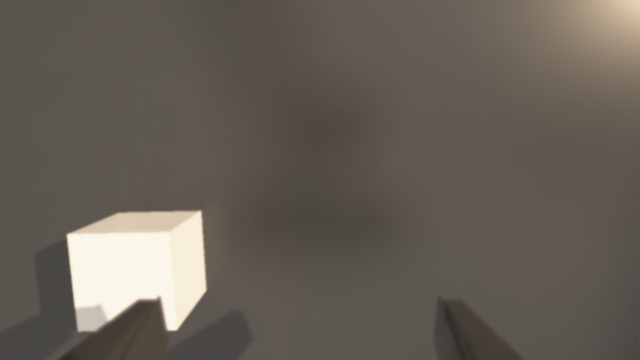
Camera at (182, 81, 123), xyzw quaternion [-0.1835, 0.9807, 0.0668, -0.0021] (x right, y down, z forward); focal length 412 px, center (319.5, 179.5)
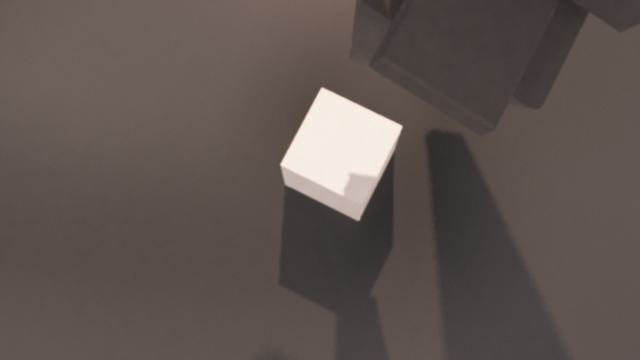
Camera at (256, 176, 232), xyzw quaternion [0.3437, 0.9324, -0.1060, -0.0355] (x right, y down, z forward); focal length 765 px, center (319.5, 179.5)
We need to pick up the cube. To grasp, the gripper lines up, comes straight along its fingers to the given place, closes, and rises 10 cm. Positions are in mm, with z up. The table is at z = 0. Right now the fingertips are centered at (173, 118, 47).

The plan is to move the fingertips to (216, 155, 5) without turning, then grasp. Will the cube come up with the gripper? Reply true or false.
false

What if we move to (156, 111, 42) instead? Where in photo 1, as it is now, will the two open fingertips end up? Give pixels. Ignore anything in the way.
(263, 308) and (519, 309)

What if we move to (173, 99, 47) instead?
(196, 232) and (474, 232)

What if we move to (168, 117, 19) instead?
(228, 274) and (430, 275)
